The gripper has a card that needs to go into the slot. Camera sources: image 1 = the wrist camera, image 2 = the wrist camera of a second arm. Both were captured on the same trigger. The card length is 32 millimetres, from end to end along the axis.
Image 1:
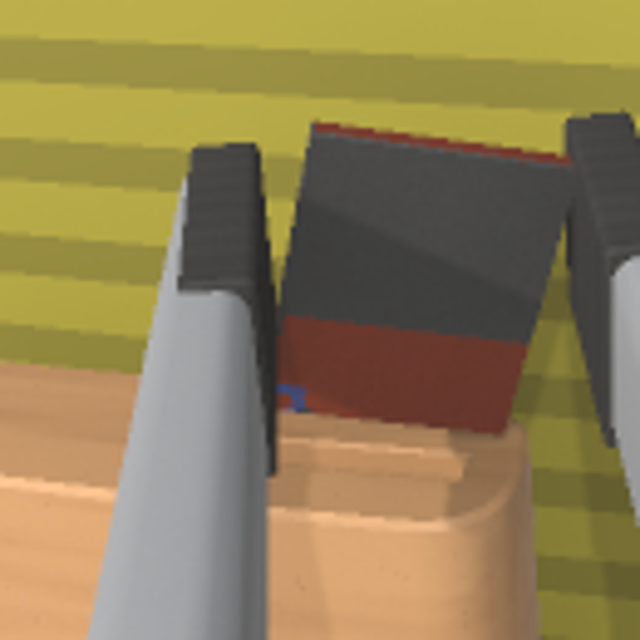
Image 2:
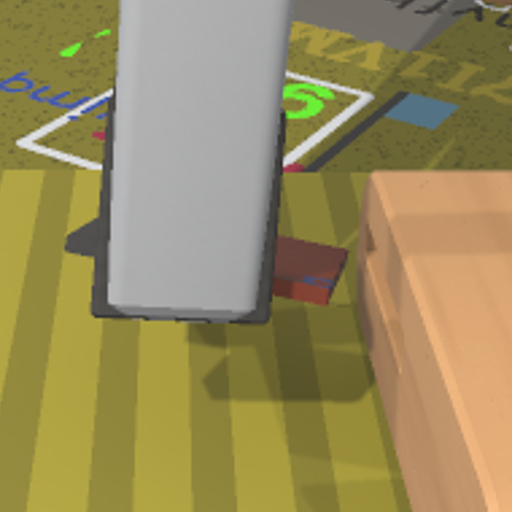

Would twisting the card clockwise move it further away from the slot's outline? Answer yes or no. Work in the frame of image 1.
No
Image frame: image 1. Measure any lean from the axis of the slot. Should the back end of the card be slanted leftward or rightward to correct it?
It should be slanted leftward.
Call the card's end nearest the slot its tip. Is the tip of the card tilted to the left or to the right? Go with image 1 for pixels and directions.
The tip is tilted to the left.
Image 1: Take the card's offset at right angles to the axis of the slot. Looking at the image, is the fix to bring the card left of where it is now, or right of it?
The fix is to bring it left.
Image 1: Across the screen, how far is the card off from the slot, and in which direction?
5.1 mm to the right
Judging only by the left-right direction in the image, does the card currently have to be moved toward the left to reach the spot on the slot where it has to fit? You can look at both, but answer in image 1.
Yes
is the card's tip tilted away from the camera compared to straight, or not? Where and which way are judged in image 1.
yes
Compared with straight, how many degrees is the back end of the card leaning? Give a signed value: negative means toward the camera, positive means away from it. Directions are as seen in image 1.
-10°
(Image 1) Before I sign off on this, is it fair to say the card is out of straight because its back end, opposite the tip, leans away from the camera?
No
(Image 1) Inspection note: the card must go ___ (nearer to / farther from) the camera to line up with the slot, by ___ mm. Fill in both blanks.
Farther from, 0.9 mm
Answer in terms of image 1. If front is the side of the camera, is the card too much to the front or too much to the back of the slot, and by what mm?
Too much to the front, 0.9 mm.
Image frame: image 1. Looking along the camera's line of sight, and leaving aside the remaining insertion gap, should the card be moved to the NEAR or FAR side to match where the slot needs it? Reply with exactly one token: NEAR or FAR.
FAR
